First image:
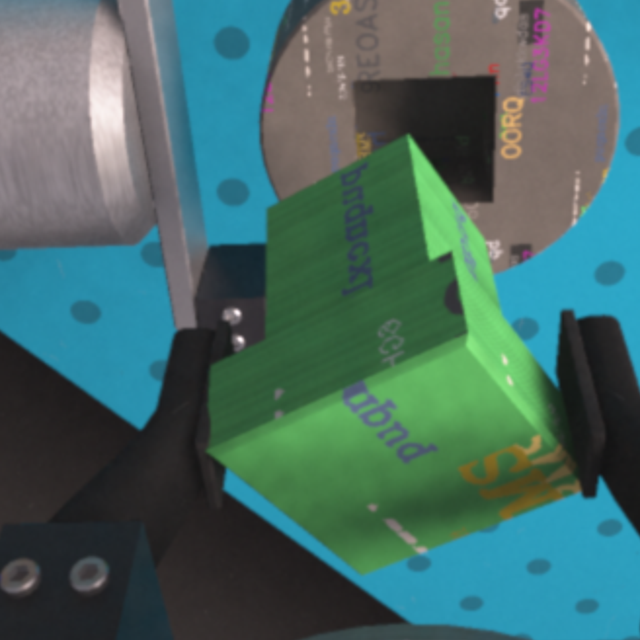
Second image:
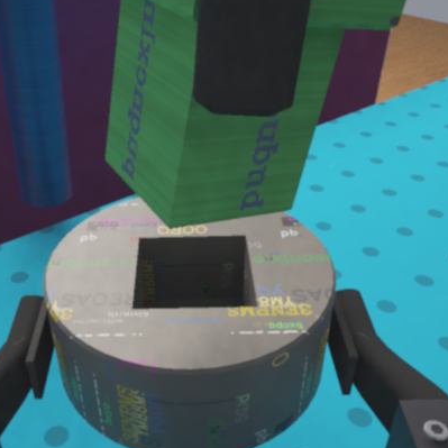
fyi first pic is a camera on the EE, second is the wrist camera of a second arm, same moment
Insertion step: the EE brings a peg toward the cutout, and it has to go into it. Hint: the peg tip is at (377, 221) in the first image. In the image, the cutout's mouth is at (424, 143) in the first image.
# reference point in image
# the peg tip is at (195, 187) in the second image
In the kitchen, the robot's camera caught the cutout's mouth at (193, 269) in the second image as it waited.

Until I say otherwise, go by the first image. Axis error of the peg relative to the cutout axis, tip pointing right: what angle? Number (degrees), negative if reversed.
-3
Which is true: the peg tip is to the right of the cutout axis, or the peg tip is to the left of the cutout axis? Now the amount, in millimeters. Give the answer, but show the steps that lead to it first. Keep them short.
Tip at (377, 221), cutout at (424, 143)
Gap along the axis ≈ 30.2 mm
Pushed straight in, it lands at (375, 148)
Its miss has a component of 49.1 px left
Scale that way ≈ 4.76 px/mm
Offset = 49.1 / 4.76 = 10.3 mm
Answer: Left, 10.3 mm
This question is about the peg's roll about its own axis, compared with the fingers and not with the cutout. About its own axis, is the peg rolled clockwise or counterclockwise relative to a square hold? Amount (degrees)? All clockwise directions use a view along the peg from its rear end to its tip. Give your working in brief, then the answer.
Across its tip, its midline runs from (314, 252) to (443, 188)
Square in the fingers, that would run from (302, 226) to (452, 215)
So it's rolled about 29° counterclockwise
Answer: Counterclockwise, 29°
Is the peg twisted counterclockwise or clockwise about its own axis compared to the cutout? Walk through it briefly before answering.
Across its tip, its midline runs from (314, 252) to (443, 188)
Matched to the cutout, that would run from (302, 226) to (452, 215)
So it's rolled about 29° counterclockwise
Answer: Counterclockwise
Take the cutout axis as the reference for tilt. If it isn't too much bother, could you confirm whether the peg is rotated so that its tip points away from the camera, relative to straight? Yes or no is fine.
No
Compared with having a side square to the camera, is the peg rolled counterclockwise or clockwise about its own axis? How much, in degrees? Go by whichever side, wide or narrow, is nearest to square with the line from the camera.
Counterclockwise, 26°
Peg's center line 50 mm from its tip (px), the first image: (404, 442)
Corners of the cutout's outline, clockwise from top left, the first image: (350, 80), (497, 74), (493, 202), (357, 207)
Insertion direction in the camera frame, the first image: [0.00, -0.51, 0.86]
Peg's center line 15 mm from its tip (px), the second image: (207, 120)
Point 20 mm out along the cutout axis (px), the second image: (192, 202)
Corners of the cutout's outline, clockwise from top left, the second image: (138, 237), (245, 235), (257, 307), (131, 309)
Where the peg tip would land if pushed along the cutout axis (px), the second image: (196, 295)
